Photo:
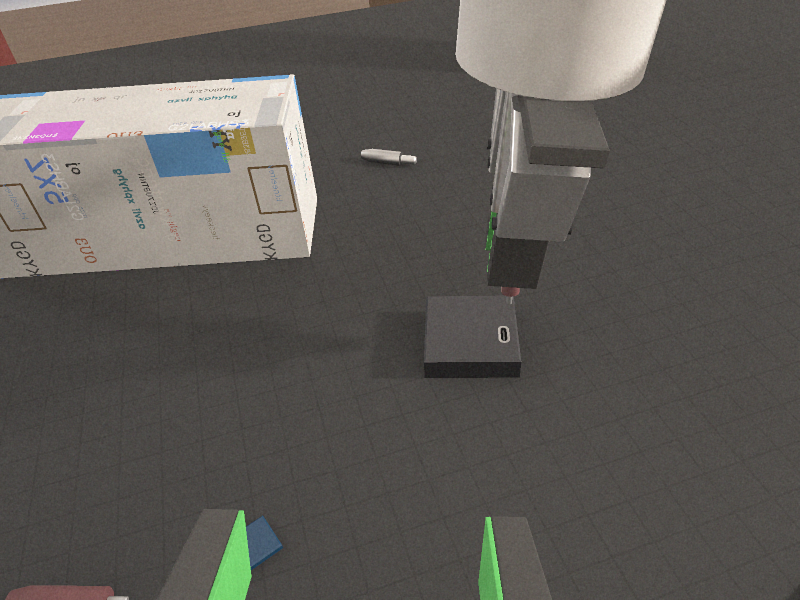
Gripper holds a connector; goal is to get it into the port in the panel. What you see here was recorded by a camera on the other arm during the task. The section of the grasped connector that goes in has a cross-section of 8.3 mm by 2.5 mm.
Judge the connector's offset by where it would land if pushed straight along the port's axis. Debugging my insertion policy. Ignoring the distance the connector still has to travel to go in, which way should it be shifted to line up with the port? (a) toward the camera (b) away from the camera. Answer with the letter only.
a
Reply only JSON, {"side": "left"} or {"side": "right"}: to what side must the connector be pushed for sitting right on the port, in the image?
{"side": "left"}
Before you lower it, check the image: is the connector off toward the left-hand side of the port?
No
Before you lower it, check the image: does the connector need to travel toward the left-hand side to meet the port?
Yes
